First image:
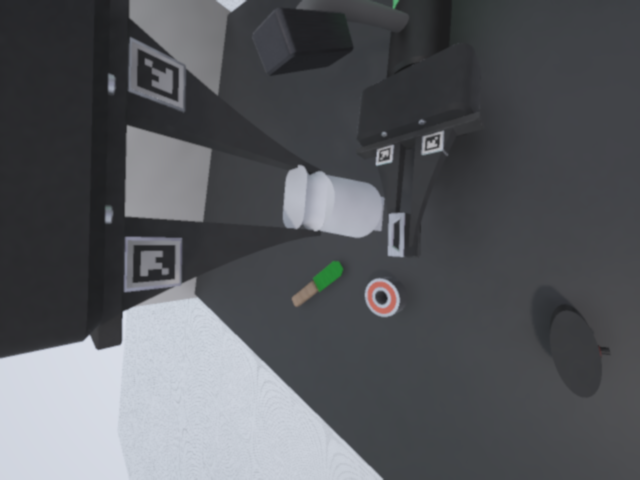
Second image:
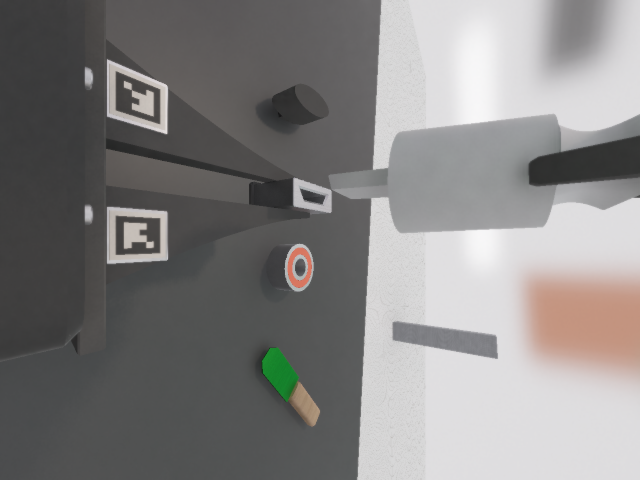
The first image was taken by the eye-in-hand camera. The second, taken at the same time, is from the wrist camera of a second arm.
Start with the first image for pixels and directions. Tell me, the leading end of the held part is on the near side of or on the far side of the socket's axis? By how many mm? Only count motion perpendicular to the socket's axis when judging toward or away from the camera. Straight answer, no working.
3.1 mm to the far side
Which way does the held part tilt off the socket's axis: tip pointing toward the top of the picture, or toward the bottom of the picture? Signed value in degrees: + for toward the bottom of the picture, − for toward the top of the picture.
0.3
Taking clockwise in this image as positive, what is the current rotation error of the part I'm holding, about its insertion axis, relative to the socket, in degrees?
+4.4°
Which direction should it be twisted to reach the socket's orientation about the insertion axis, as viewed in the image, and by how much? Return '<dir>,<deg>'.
counterclockwise,4.4
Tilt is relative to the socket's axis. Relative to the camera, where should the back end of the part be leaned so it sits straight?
Toward the camera
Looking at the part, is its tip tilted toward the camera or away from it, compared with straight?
toward
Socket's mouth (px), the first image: x=395, y=234
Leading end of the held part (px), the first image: x=380, y=214
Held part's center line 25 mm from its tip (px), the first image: x=360, y=210
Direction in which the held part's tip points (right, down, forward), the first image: [0.73, 0.04, 0.68]
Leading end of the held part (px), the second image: x=342, y=189
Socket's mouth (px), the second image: x=315, y=197
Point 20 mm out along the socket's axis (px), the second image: x=348, y=193
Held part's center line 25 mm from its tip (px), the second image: x=398, y=184
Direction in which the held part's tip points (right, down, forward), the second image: [-0.83, -0.04, 0.55]
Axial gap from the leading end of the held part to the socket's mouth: 24.2 mm
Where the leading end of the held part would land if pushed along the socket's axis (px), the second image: x=298, y=194
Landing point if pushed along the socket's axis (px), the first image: x=395, y=217
